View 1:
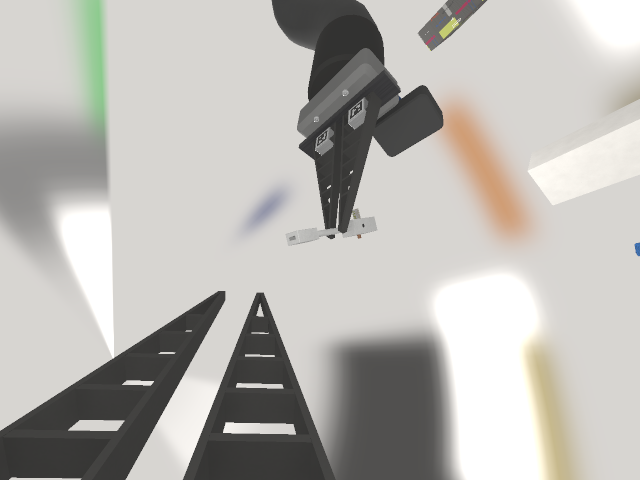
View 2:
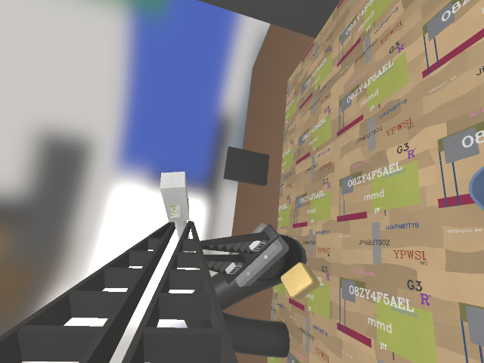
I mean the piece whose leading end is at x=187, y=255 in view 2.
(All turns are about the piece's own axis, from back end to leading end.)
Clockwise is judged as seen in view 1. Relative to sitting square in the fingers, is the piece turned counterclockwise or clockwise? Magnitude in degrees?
clockwise, 9.1 degrees
